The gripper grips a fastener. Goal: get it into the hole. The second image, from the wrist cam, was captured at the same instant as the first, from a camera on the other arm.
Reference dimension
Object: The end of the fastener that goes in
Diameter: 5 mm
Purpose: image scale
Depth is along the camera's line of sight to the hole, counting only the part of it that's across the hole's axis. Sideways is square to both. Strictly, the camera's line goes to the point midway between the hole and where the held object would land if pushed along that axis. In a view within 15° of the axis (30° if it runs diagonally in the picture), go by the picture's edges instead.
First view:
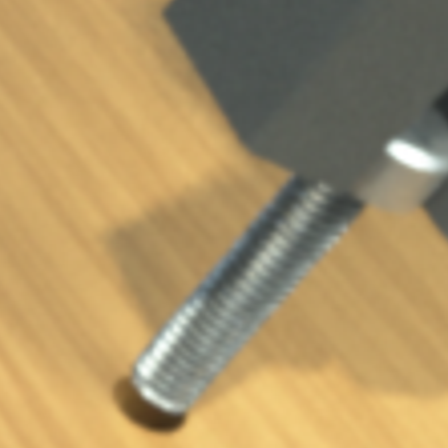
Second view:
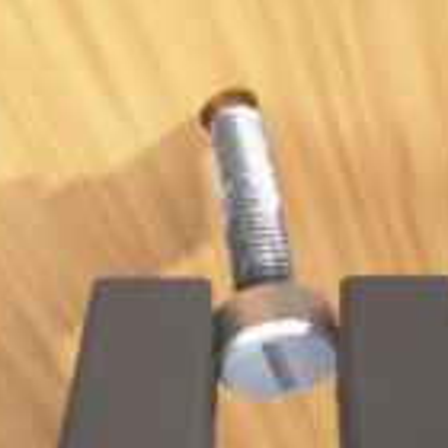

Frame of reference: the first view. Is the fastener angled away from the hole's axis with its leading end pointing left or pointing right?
left

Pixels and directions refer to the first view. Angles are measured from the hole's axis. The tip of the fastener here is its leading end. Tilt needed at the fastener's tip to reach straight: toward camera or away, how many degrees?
Away, 7°

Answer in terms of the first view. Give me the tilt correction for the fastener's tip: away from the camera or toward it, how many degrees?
Away from the camera, 7°

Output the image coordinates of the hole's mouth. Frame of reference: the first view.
(150, 404)

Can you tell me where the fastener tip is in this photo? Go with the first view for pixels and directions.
(160, 385)

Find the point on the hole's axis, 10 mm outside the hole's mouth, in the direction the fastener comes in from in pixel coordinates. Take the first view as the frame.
(210, 301)

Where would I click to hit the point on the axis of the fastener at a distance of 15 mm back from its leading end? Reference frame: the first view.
(293, 231)

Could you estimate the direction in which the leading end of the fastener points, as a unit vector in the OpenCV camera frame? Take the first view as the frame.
[-0.44, 0.66, 0.61]

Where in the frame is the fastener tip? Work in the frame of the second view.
(236, 125)

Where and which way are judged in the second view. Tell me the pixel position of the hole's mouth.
(229, 111)

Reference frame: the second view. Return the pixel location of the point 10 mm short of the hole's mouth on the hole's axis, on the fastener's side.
(266, 190)

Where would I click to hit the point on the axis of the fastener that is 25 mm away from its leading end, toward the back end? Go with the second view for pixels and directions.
(278, 361)

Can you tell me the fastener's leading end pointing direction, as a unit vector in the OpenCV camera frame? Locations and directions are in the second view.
[-0.14, -0.69, 0.71]

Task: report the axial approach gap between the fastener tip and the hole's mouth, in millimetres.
2 mm

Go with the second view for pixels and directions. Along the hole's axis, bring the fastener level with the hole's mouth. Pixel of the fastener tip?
(229, 111)

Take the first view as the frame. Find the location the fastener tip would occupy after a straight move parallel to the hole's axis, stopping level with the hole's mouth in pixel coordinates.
(149, 404)
